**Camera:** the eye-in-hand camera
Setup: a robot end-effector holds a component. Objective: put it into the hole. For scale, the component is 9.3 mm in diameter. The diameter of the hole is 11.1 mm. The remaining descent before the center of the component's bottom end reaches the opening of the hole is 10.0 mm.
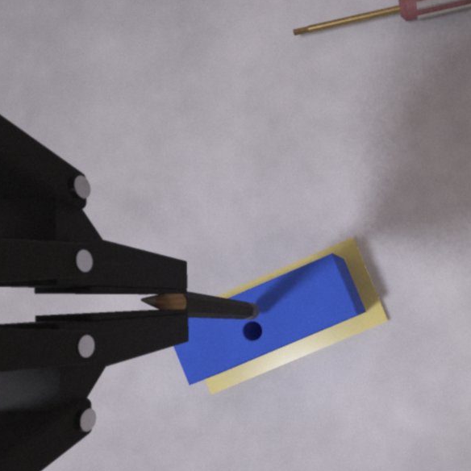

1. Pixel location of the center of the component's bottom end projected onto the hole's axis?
[245, 332]

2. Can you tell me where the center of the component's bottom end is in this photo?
[251, 311]

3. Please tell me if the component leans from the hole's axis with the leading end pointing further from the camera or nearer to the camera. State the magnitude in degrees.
further, 7°

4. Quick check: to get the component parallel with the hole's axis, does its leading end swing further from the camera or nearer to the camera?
nearer

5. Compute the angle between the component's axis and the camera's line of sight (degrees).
14°

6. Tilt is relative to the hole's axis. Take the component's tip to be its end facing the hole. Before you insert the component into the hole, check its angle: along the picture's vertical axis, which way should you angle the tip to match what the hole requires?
Up

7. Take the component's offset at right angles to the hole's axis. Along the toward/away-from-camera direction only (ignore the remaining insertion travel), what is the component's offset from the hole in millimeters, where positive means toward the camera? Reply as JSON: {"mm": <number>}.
{"mm": 4.9}

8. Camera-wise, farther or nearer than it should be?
Nearer

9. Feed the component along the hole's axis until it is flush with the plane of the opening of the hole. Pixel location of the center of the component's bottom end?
[257, 310]

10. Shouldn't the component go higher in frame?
No

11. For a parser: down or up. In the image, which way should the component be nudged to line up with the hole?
down

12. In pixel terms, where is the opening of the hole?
[252, 331]
